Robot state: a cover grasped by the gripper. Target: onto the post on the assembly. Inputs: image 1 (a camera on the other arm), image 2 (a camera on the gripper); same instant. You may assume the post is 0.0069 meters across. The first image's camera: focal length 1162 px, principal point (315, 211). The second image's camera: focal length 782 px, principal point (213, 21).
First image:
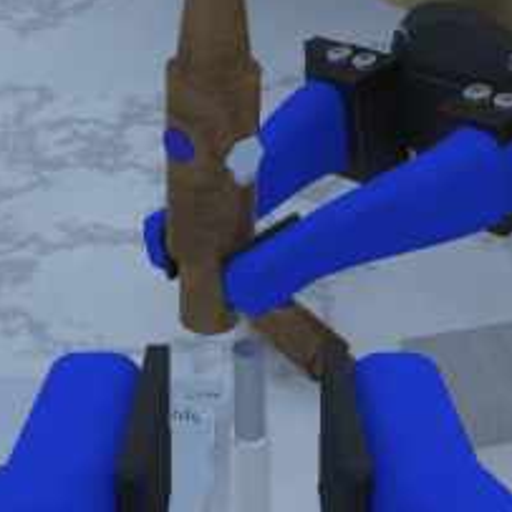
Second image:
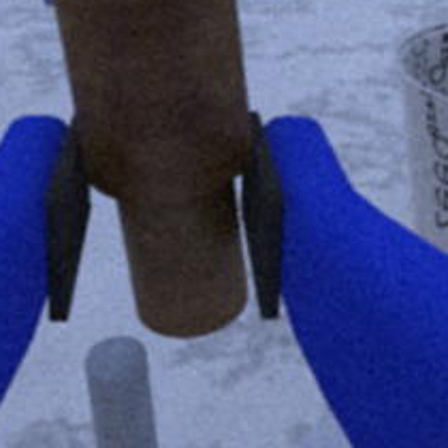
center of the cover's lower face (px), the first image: (209, 317)
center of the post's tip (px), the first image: (248, 347)
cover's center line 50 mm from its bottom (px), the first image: (213, 101)
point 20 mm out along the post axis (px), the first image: (247, 266)
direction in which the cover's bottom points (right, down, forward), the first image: [-0.06, 0.84, 0.53]
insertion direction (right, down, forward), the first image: [-0.02, 0.86, 0.51]
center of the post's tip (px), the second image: (115, 357)
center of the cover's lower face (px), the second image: (192, 299)
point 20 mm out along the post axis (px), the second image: (93, 198)
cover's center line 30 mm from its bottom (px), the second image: (154, 51)
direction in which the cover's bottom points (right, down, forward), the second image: [0.12, 0.94, 0.33]
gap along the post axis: 4.4 mm
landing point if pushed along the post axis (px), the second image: (195, 332)
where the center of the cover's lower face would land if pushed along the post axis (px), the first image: (210, 334)
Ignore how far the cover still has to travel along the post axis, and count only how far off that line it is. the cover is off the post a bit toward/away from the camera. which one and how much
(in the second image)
away, 1.9 mm
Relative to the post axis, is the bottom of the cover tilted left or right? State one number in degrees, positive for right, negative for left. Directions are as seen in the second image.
3
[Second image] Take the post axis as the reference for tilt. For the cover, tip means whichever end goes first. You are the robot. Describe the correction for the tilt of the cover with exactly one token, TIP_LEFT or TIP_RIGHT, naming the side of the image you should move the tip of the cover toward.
TIP_LEFT
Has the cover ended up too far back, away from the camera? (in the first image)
Yes
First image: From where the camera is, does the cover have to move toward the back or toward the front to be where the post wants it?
front
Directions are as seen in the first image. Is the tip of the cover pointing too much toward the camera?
No
